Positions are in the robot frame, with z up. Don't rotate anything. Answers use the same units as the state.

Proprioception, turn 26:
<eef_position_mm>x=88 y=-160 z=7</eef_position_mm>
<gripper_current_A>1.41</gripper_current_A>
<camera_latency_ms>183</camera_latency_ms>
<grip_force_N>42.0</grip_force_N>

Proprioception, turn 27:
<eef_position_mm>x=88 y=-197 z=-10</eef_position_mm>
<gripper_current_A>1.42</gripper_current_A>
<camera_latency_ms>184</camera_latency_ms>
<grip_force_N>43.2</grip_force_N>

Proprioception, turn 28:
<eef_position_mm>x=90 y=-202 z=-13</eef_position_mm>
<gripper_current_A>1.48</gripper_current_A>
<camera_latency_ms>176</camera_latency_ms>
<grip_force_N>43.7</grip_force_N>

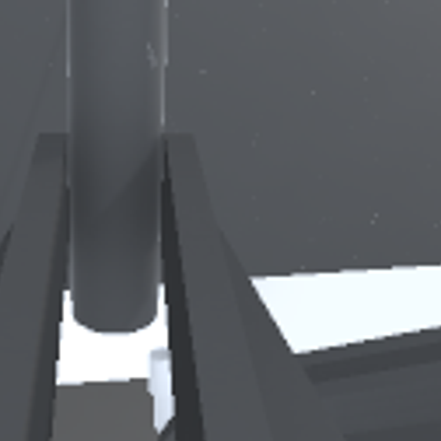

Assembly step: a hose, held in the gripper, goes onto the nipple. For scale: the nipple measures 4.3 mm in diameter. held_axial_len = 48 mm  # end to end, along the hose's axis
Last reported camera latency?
176 ms
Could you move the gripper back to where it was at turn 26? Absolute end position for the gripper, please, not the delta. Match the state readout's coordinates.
x=88 y=-160 z=7
